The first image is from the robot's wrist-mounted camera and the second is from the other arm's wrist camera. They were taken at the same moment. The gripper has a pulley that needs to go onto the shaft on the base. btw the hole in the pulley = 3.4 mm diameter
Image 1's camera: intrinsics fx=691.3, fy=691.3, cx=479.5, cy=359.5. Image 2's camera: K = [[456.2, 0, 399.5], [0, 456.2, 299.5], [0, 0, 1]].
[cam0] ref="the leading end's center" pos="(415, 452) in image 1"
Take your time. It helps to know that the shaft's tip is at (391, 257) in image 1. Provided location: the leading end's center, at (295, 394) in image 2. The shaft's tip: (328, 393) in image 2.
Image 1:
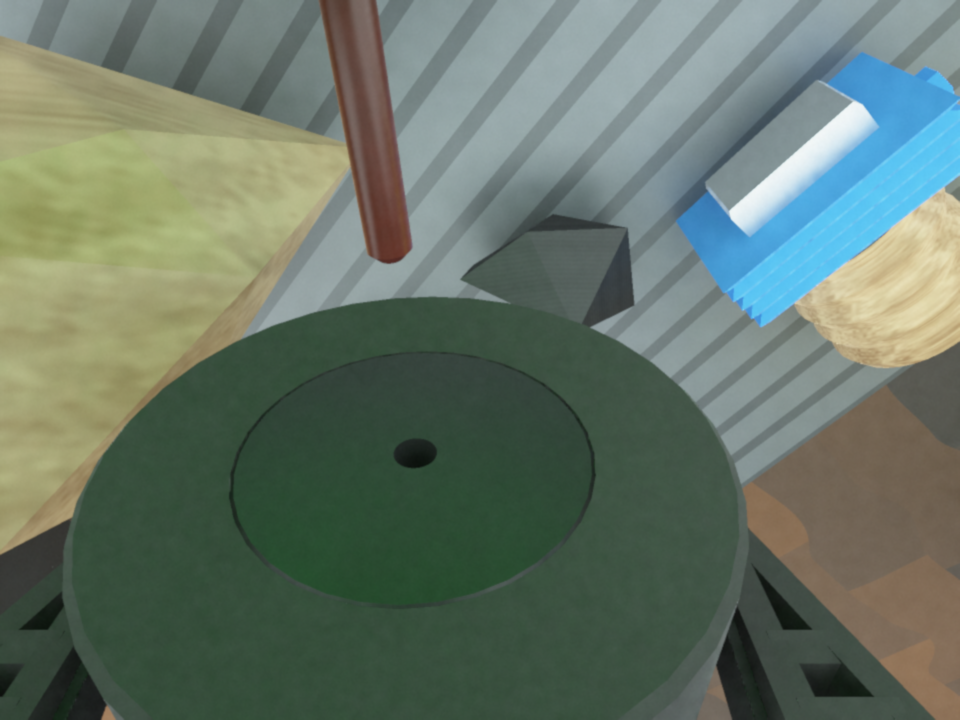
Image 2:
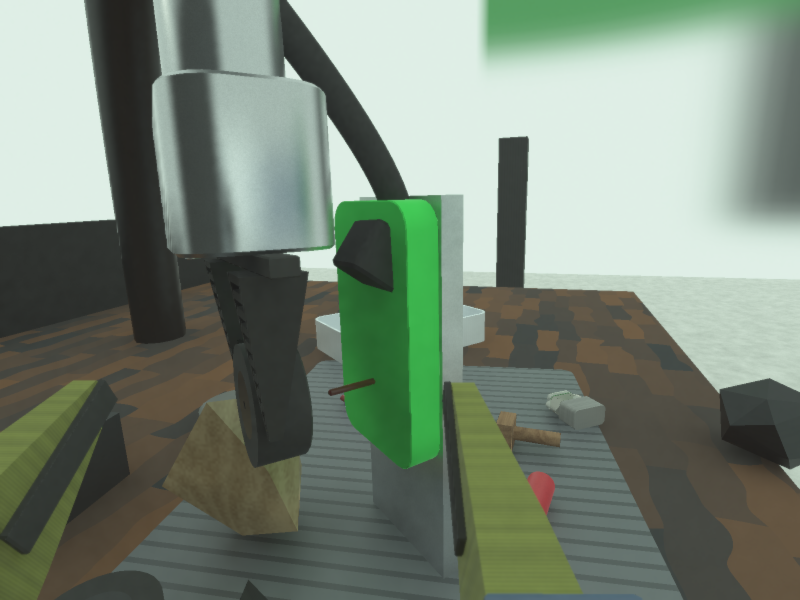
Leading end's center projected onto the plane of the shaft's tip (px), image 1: (384, 283)

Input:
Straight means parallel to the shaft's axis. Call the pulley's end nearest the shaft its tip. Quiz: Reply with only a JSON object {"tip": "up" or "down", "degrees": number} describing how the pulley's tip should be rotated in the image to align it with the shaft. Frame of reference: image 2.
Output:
{"tip": "up", "degrees": 3}
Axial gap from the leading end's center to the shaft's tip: 15.1 mm
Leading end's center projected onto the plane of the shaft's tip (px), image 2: (327, 385)

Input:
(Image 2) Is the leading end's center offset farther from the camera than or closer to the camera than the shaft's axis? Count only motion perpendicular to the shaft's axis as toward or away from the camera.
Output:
Closer

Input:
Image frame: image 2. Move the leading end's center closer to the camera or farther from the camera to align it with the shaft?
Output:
Farther

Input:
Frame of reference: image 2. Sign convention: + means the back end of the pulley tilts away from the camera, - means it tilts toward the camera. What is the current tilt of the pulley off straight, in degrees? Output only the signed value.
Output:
+4
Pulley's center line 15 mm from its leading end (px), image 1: (424, 575)
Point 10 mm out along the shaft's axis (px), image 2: (307, 398)
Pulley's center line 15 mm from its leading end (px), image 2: (259, 401)
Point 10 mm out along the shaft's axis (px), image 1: (410, 373)
